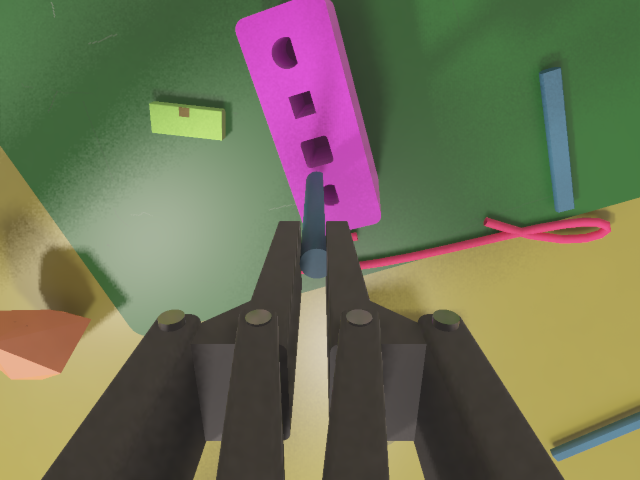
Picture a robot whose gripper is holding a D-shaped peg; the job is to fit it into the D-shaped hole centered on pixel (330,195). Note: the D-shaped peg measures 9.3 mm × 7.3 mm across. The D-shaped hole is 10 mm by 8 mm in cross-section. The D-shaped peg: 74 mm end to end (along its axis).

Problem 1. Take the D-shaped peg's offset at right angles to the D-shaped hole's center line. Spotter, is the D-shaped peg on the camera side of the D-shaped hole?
Yes
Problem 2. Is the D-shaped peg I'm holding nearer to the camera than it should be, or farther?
It's nearer than it should be.
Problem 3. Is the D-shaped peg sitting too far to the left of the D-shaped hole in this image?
Yes
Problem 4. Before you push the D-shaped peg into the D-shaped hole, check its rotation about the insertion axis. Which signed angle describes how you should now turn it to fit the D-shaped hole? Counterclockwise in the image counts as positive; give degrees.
+17.0°
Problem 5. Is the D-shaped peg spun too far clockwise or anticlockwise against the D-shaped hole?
clockwise
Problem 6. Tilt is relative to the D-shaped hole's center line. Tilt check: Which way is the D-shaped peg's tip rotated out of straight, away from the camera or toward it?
The tip is rotated 3.2° away from the camera.
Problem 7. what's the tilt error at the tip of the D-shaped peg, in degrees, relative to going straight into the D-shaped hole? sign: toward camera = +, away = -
-3.2°
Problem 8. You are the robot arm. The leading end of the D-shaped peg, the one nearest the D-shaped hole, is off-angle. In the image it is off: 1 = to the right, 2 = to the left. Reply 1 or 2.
2
